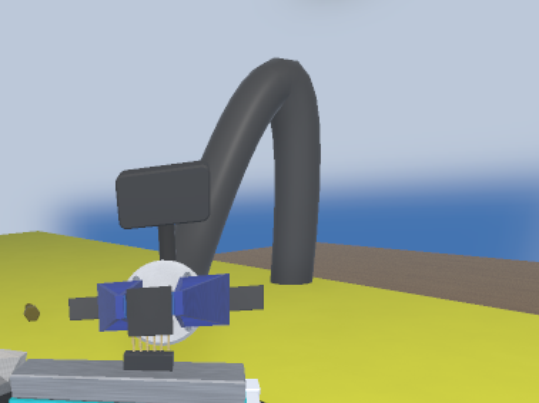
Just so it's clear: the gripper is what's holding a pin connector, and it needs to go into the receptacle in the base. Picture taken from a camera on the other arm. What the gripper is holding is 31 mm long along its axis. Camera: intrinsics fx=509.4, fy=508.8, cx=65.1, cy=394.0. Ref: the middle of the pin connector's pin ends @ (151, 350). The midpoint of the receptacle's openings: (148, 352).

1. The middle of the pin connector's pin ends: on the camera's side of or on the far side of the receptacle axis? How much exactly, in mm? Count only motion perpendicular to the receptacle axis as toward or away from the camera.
Hard to tell from this view: somewhere between 12 mm to the camera's side and 2 mm to the camera's side. I'd look again from closer, or from another side.
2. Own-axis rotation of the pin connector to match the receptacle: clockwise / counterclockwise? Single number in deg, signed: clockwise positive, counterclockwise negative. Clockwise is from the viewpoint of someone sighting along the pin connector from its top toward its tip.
3
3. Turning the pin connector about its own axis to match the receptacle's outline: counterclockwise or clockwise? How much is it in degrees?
Clockwise, 3°
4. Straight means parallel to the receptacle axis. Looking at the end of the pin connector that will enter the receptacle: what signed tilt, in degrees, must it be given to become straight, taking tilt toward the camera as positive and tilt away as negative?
-12°
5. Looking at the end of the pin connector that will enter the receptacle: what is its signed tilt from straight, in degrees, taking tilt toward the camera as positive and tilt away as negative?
12°
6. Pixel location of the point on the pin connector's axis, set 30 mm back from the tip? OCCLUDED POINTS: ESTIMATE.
(148, 290)
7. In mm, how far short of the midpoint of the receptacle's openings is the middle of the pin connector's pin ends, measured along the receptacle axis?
2 mm
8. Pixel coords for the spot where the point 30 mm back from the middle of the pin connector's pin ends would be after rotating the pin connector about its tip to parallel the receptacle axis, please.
(150, 291)
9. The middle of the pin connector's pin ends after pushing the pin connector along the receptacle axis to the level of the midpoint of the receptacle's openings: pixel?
(151, 354)
